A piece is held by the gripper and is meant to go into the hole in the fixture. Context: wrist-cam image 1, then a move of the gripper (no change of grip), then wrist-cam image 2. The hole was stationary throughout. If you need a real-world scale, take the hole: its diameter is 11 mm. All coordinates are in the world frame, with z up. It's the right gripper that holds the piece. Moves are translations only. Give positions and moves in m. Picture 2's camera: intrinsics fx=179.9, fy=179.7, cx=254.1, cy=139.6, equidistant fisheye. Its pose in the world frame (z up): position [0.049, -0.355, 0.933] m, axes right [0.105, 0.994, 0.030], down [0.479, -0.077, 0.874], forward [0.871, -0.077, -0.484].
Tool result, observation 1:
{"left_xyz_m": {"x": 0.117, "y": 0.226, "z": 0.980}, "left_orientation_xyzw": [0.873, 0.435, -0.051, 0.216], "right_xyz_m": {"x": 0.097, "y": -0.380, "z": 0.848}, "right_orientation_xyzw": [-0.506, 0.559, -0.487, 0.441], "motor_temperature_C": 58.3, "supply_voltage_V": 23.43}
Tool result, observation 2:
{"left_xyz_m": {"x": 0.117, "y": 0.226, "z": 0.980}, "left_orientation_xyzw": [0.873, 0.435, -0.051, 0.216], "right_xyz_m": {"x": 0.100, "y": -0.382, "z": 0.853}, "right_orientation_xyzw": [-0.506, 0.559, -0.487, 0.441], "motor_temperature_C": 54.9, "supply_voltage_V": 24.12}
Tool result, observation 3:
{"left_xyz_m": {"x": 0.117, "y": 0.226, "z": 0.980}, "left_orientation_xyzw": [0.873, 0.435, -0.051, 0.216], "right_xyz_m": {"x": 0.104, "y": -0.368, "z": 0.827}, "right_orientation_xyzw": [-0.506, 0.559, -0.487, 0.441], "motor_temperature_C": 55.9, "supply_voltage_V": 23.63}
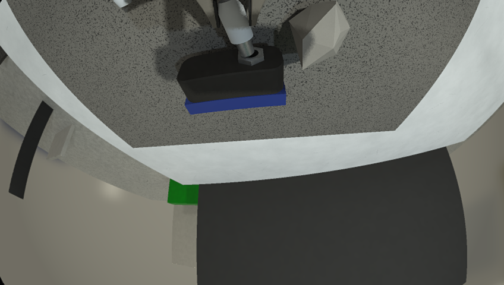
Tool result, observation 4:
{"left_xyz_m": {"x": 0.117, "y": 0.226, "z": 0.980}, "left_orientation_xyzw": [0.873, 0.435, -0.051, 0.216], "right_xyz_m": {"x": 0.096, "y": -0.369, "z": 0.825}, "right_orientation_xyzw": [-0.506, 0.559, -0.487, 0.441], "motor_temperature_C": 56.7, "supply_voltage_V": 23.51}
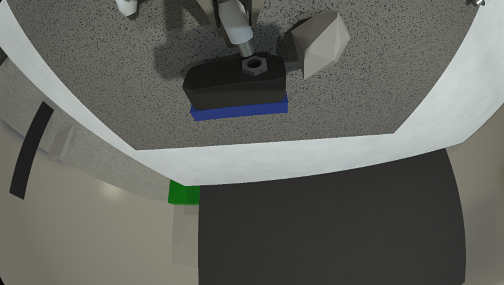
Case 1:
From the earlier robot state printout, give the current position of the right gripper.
{"x": 0.096, "y": -0.369, "z": 0.825}
